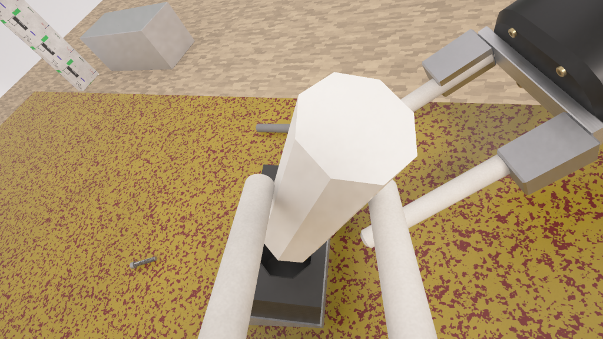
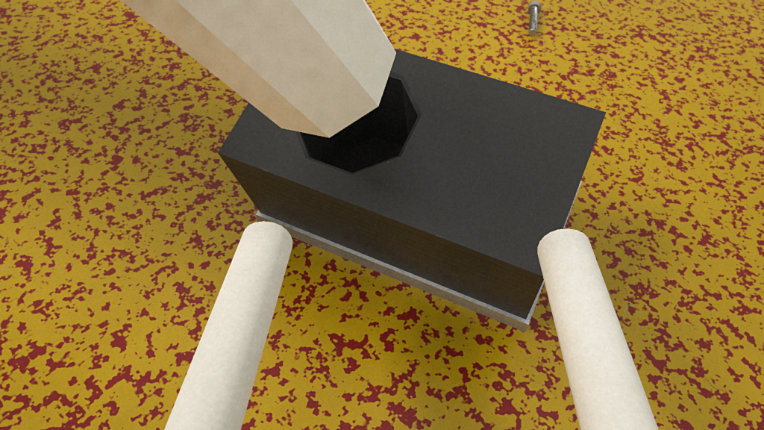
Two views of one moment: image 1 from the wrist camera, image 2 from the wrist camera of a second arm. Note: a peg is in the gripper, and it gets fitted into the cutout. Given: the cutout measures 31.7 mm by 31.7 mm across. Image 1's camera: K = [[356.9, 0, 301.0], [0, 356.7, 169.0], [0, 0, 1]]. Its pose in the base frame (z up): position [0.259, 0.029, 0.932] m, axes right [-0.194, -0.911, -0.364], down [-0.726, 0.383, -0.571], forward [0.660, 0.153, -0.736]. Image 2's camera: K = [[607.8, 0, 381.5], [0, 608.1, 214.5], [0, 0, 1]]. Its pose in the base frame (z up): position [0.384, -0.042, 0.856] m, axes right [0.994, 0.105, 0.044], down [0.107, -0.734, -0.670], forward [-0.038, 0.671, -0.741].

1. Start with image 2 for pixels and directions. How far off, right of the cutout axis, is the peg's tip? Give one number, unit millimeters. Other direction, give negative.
-3.7

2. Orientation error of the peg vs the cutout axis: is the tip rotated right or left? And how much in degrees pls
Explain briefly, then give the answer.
Tip at (327, 70)
20 mm back along its center line: (284, 23)
If it were straight, that would be at (308, 9)
The difference has a component of 26.5 px left
At about 4.96 px/mm, that's 26.5 / 4.96 = 5.3 mm
Its back end leans asin(5.3 / 20) = 15° that way, so its tip points right
Answer: right, 15 degrees

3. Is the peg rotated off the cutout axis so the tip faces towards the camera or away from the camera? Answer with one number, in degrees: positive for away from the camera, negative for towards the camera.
3

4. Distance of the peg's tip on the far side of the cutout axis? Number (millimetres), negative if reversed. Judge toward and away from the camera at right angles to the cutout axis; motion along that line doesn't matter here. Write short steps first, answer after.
Image 2: tip at (327, 70), cutout at (355, 115)
Image 1: tip at (292, 231), cutout at (285, 250)
Let g be the gap along the axis, d the offset away from image 2's camera, and s the offset to the right in image 2
s ≈ -3.7 mm
In image 2 it looks 11.7 mm out along the axis: 0.56 g + 0.83 d + 0.02 s = 11.7
In image 1 it looks 8.8 mm out along the axis: 0.39 g - 0.36 d + 0.85 s = 8.8
Solving: g = 26.9 mm, d = -4.0 mm
Answer: -4.0
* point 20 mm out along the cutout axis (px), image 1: (283, 235)
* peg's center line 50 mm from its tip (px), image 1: (310, 202)
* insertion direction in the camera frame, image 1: [0.02, 0.58, 0.82]
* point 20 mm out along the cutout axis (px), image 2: (343, 70)
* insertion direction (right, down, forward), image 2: [0.11, 0.40, 0.91]
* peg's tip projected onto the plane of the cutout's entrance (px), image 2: (345, 131)
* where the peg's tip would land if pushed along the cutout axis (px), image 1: (294, 251)

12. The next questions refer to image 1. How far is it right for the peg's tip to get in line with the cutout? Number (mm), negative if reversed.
-5.3

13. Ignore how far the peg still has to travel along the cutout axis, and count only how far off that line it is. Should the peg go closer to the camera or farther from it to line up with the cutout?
Farther

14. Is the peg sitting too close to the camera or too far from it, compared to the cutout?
Too close
